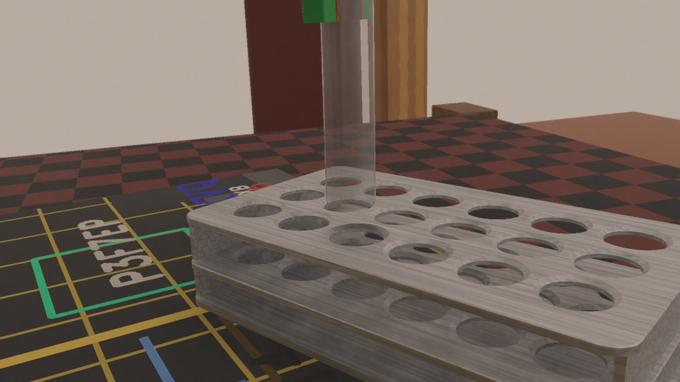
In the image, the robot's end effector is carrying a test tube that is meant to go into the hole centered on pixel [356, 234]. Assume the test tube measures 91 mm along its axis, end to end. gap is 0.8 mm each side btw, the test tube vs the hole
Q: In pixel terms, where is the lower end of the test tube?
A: [350, 203]

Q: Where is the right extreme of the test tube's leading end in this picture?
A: [373, 202]

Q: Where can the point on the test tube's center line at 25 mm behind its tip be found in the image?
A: [349, 144]

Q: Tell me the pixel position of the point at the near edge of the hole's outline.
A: [356, 244]

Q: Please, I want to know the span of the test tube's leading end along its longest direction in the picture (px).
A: 44

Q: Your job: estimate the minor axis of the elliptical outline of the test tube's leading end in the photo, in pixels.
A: 13

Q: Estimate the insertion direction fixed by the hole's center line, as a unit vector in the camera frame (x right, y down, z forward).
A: [0.03, 0.96, 0.28]

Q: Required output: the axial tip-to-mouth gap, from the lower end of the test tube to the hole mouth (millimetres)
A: 9.7

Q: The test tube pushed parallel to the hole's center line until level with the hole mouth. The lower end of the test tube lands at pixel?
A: [351, 225]

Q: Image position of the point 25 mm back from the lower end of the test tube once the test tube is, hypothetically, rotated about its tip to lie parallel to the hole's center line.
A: [349, 144]

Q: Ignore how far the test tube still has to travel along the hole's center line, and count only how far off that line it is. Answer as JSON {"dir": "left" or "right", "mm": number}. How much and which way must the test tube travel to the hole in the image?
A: {"dir": "right", "mm": 1.9}

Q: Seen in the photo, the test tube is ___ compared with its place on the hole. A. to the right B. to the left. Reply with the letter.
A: B

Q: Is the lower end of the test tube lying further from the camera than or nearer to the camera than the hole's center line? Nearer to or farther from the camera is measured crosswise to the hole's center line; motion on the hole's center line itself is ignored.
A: Further

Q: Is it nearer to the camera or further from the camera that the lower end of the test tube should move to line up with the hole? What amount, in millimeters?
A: 11.2 mm nearer
